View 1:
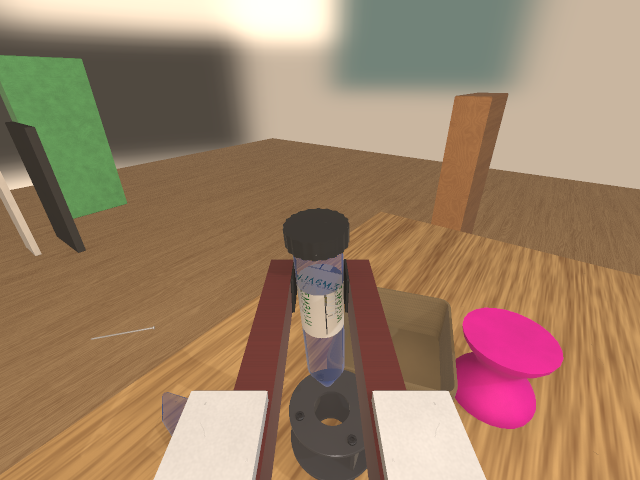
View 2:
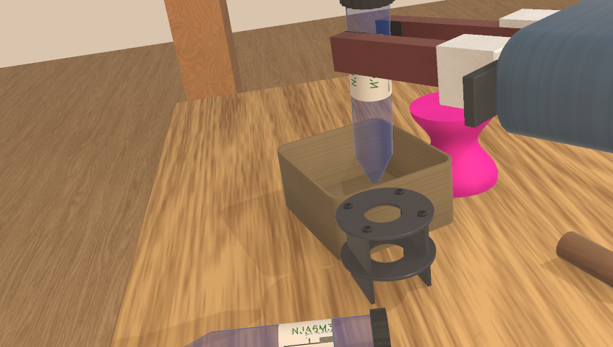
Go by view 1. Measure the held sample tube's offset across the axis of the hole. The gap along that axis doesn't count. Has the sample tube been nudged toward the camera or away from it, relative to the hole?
Away from it
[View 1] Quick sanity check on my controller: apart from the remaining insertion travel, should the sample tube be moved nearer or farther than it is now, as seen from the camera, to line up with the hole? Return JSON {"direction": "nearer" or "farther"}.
{"direction": "nearer"}
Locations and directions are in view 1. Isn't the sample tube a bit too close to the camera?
No
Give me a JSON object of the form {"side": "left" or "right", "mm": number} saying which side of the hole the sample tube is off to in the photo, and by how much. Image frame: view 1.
{"side": "left", "mm": 3.9}
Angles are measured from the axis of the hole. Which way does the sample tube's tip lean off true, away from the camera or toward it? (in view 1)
Away
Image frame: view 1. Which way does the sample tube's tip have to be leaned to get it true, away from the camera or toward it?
Toward
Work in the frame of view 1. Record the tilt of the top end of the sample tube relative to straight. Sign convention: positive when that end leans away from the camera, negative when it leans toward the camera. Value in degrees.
-7°
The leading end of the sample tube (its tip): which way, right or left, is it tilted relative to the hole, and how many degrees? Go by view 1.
Right, 3°
